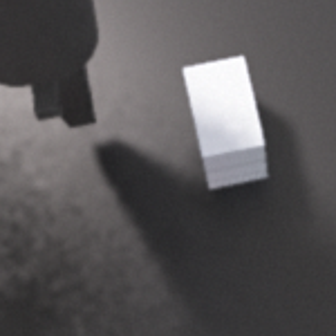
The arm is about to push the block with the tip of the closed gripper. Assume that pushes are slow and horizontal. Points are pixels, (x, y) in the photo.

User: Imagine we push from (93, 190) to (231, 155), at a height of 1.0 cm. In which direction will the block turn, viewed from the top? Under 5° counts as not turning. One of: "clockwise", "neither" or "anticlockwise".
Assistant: anticlockwise
